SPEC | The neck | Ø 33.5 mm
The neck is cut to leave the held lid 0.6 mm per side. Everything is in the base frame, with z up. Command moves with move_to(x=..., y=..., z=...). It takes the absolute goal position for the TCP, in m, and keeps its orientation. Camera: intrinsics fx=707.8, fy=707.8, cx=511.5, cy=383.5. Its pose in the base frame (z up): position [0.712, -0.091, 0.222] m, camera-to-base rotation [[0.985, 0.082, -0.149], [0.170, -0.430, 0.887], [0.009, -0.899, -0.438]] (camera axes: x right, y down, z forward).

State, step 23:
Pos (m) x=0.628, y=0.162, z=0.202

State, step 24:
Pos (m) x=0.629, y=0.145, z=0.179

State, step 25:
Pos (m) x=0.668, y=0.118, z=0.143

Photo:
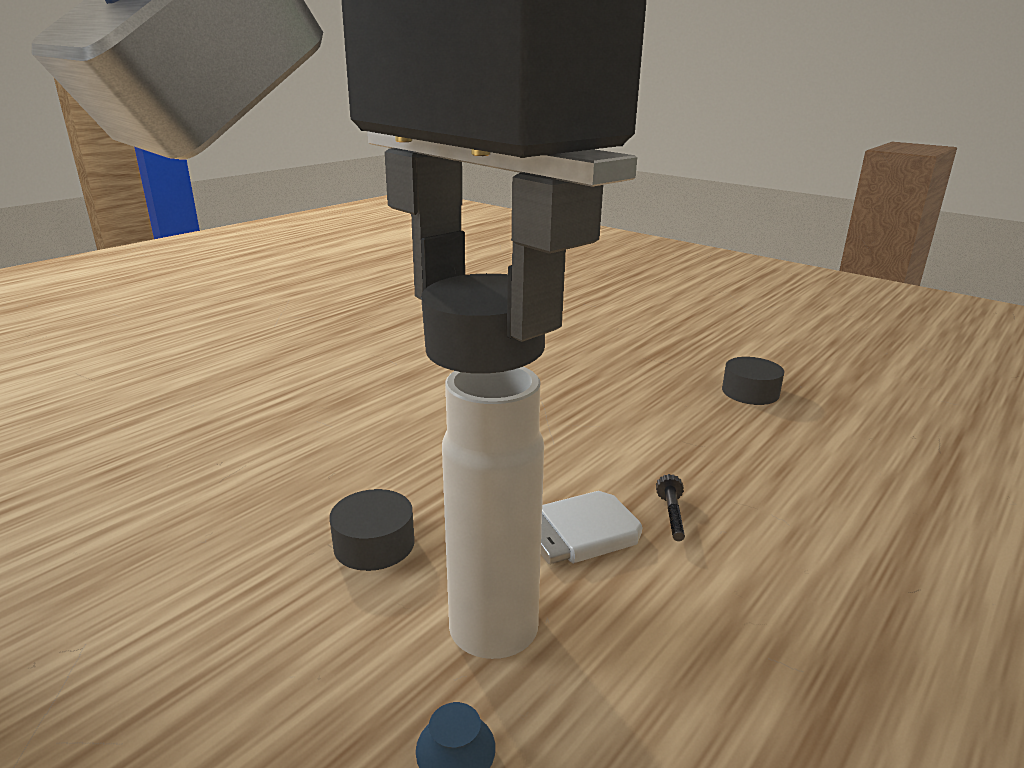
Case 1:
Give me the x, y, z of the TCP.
x=0.668, y=0.118, z=0.143
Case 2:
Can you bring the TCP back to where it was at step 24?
move_to(x=0.629, y=0.145, z=0.179)
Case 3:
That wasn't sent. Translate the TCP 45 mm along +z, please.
move_to(x=0.668, y=0.118, z=0.188)
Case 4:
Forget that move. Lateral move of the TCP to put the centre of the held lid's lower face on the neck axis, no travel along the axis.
move_to(x=0.668, y=0.129, z=0.143)
